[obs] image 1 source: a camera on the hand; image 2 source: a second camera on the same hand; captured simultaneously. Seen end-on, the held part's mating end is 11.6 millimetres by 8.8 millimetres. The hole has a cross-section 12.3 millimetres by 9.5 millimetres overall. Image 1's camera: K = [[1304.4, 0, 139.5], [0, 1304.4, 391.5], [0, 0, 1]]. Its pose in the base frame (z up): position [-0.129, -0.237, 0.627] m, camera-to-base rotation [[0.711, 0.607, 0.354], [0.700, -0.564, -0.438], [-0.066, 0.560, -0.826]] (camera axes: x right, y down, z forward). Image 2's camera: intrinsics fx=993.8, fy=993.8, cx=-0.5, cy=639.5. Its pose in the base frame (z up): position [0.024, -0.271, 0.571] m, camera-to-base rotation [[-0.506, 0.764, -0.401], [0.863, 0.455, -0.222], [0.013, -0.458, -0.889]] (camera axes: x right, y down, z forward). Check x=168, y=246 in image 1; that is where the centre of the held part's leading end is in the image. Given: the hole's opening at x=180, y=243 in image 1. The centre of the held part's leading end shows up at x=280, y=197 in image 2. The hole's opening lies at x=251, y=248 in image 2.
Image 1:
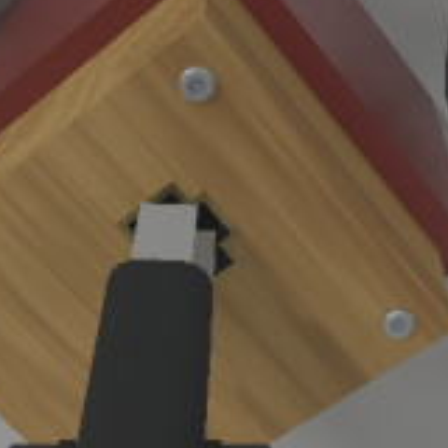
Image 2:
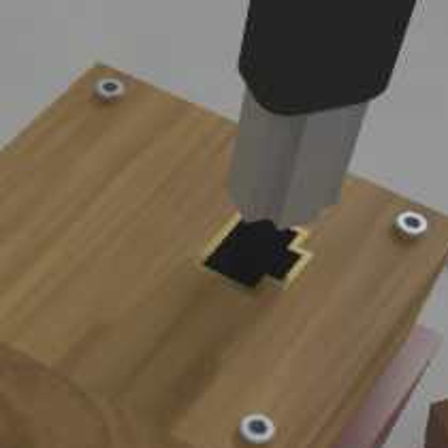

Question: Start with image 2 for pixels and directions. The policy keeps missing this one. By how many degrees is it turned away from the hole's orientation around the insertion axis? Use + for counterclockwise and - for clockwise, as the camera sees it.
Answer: -40°

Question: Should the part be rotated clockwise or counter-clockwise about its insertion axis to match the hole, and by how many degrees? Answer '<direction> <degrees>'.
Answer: counter-clockwise 40

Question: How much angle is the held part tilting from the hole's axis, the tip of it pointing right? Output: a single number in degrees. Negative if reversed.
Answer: 2

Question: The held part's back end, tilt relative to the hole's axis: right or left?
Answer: left

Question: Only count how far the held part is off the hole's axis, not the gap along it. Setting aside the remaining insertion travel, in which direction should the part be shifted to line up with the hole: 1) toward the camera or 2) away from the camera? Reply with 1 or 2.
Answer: 1

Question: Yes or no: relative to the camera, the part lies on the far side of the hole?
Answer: Yes

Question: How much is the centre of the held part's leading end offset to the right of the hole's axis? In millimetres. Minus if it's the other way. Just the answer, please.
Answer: 2

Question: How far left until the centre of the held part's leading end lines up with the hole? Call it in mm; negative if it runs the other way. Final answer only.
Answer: 2
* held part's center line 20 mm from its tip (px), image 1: x=156, y=340
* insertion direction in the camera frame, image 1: [0.07, -0.56, 0.83]
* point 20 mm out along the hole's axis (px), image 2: x=295, y=99
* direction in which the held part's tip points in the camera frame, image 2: [0.03, 0.46, 0.89]
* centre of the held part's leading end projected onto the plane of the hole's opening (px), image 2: x=267, y=238
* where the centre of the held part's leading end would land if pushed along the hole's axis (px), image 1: x=170, y=223

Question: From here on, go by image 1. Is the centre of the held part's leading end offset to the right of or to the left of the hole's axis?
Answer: left

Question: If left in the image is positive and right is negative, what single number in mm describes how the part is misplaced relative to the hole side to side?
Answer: +1 mm

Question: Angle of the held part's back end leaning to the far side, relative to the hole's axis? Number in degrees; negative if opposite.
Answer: 2
